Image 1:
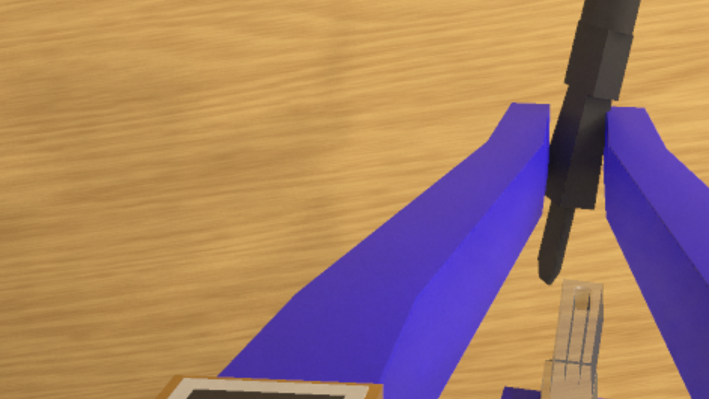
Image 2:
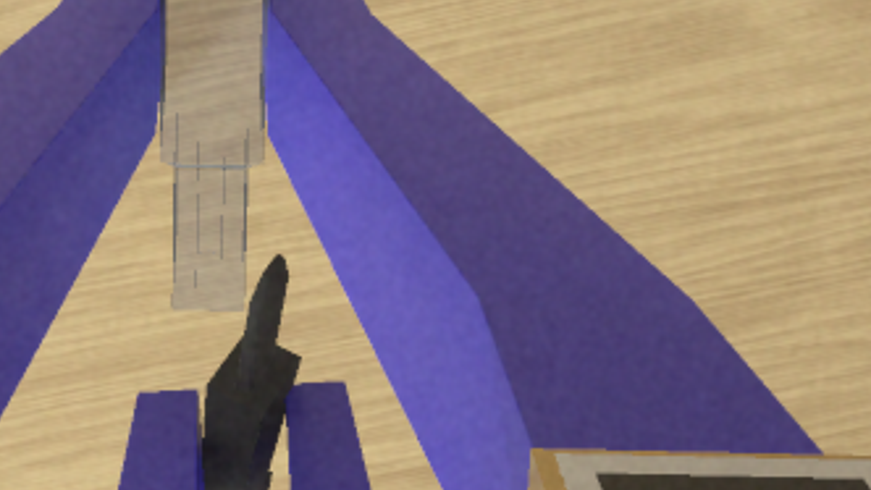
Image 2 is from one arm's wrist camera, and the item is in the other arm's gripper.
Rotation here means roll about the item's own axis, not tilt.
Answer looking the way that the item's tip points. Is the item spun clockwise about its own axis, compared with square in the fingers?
No

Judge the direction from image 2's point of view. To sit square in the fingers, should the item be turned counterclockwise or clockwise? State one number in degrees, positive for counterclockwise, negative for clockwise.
+28

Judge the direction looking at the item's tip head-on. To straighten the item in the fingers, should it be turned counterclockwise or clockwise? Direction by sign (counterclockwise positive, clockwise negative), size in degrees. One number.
+28
